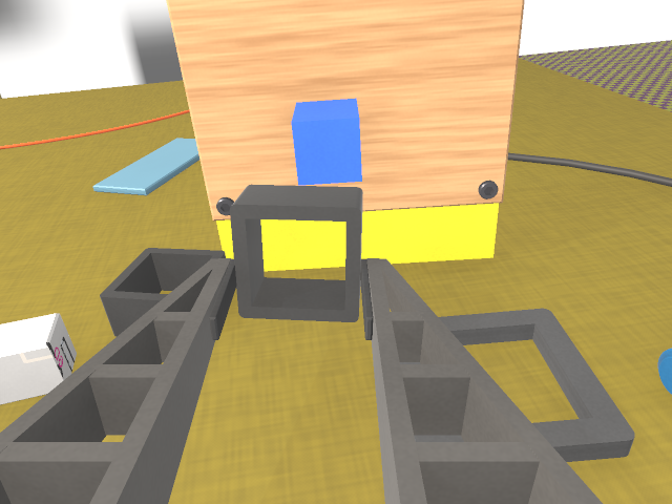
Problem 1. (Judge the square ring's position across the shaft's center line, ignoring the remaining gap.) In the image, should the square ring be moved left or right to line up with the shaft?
Right
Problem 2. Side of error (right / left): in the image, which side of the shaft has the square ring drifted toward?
Left
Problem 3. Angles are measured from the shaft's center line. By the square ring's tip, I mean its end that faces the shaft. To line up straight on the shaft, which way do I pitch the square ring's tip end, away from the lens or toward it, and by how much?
Toward the lens, 6°
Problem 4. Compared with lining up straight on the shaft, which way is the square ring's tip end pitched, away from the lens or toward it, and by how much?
Away from the lens, 6°
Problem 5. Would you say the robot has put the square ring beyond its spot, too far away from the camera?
Yes
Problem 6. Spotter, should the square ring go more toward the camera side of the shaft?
Yes
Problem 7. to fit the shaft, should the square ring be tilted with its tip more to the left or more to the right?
left
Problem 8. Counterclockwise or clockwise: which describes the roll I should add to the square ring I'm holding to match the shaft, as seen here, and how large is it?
Counterclockwise, 4°.
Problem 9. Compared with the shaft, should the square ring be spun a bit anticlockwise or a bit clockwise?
anticlockwise
